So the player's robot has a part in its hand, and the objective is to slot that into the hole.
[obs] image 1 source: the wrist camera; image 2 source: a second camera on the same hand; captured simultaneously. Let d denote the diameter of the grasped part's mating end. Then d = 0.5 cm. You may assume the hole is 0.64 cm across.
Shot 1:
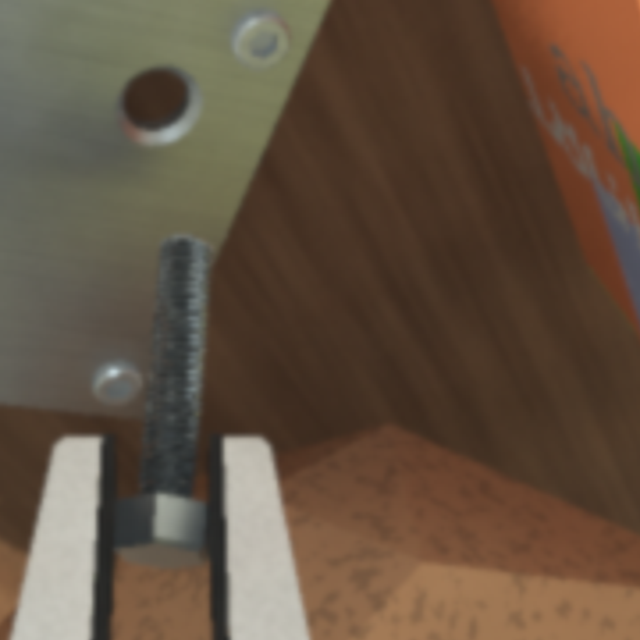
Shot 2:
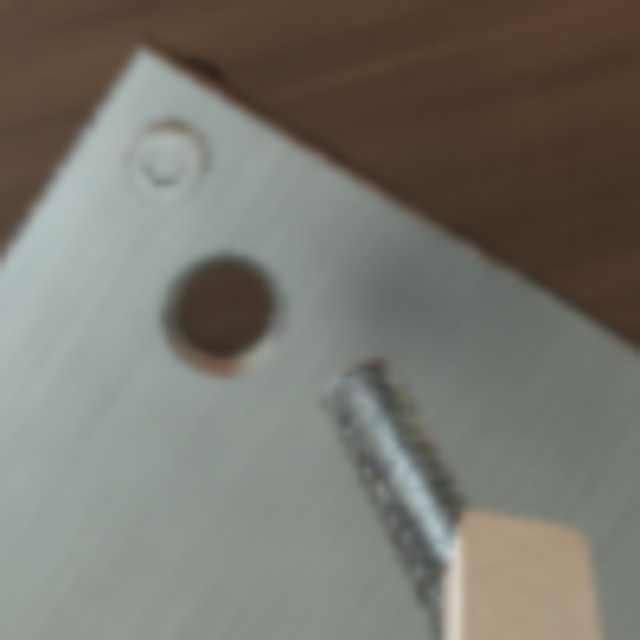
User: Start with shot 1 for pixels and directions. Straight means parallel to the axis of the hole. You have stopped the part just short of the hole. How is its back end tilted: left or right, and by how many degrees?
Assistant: Left, 24°

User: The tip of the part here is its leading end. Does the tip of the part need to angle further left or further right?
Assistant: Further left

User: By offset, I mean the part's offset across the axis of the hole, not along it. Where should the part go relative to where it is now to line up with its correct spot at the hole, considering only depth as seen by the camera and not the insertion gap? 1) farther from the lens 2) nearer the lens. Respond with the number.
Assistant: 2

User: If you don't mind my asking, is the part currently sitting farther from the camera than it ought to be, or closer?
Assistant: farther

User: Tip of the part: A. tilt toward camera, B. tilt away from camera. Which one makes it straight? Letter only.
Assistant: B
